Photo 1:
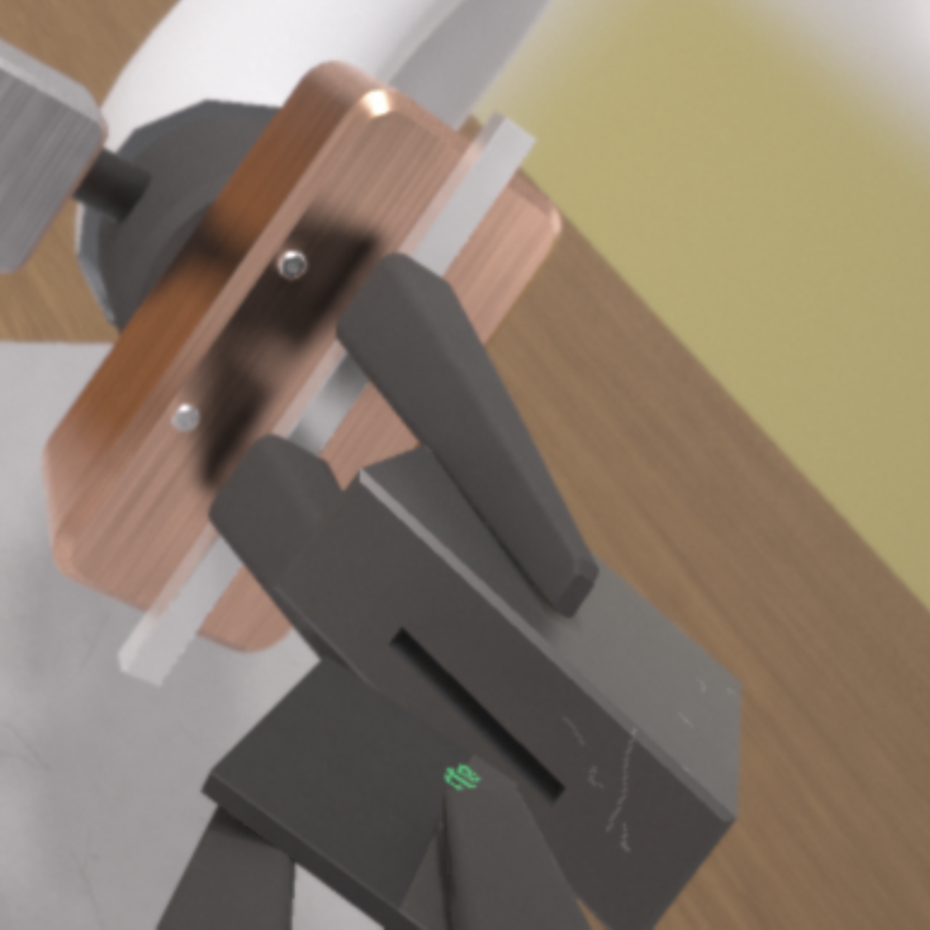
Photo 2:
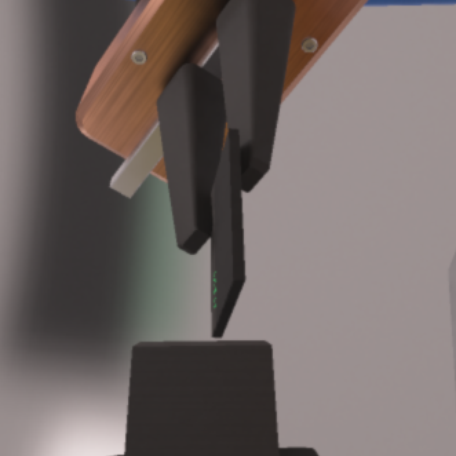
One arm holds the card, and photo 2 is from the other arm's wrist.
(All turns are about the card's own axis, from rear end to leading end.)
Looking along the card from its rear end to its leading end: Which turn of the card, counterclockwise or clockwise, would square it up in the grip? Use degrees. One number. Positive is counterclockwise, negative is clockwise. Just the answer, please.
27.4
